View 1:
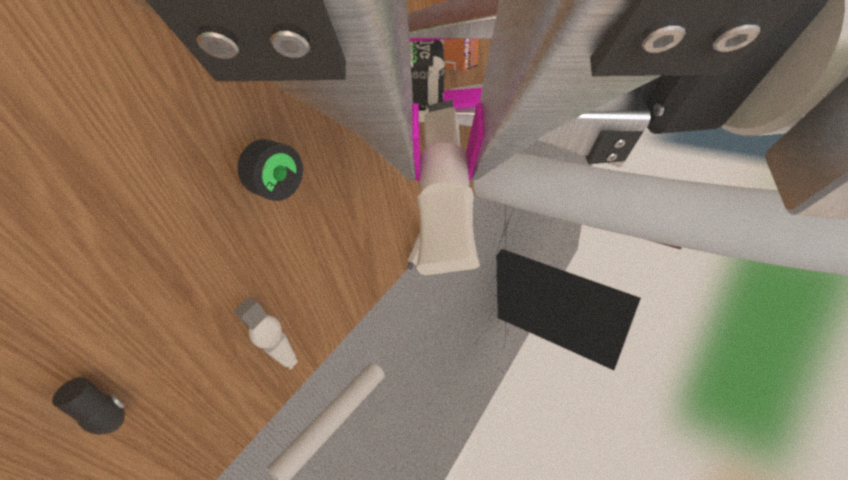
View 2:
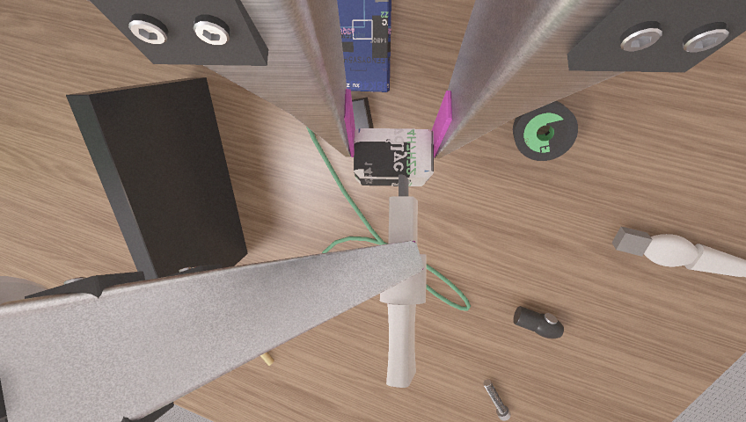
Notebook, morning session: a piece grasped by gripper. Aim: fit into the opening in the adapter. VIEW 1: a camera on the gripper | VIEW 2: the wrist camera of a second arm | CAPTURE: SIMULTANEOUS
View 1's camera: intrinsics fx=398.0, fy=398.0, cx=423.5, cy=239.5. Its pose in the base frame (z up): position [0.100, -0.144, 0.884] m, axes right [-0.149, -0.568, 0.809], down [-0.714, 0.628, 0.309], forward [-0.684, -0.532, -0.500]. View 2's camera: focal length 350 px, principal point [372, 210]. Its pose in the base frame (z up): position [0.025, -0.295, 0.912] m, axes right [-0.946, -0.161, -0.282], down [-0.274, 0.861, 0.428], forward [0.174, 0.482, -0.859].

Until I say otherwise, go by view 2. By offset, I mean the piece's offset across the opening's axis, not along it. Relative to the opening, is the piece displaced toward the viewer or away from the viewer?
Toward the viewer
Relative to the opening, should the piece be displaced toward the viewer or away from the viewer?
Away from the viewer
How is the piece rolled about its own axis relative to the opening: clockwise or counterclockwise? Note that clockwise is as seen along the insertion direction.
Counterclockwise
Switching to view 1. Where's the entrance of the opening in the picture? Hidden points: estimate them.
[415, 108]
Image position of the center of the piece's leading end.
[441, 104]
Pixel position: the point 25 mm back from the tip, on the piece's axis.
[443, 158]
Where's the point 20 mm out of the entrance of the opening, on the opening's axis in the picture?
[414, 150]
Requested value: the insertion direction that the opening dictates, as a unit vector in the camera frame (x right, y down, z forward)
[-0.01, -0.86, 0.50]
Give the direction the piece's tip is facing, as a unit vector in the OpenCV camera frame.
[-0.01, -0.86, 0.50]
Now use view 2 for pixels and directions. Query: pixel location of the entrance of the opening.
[406, 182]
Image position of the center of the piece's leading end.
[403, 177]
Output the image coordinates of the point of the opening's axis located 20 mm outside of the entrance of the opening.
[406, 238]
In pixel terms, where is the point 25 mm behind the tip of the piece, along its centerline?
[403, 253]
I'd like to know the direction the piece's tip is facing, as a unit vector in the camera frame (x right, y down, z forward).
[0.02, -0.99, 0.11]
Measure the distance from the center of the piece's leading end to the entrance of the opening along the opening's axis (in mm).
0.1
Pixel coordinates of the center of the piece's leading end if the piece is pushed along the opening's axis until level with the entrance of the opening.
[403, 176]
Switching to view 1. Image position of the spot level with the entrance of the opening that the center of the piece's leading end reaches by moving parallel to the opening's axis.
[441, 103]
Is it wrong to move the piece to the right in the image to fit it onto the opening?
Yes
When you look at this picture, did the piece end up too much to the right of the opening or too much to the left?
right
